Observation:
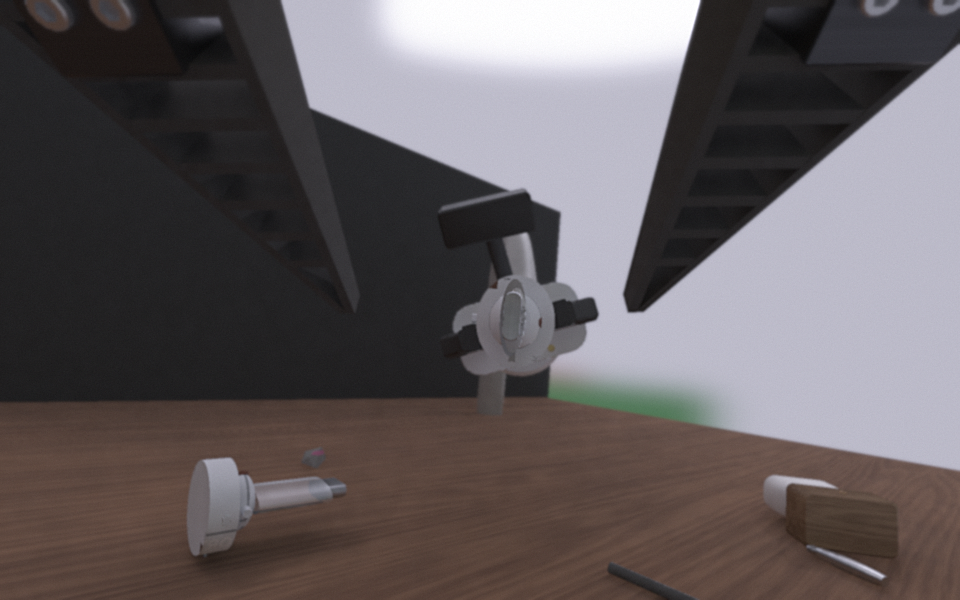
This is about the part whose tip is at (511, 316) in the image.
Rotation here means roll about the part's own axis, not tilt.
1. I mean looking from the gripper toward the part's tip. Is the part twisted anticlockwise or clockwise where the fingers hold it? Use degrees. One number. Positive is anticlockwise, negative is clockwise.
20

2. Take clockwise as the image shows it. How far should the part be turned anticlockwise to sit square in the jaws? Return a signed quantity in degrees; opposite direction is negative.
20

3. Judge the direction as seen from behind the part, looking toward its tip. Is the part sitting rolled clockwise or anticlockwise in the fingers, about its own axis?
anticlockwise

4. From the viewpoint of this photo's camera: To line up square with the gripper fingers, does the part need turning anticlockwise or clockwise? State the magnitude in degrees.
anticlockwise, 20 degrees
